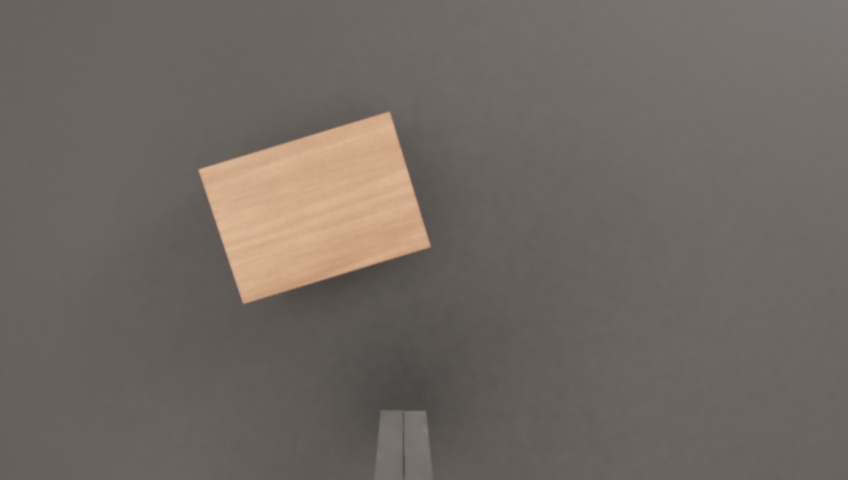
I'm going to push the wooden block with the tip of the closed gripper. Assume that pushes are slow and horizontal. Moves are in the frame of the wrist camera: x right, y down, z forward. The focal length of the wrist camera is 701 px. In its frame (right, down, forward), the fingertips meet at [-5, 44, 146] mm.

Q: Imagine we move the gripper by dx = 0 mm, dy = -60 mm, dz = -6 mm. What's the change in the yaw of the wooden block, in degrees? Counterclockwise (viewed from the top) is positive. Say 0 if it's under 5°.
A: 53
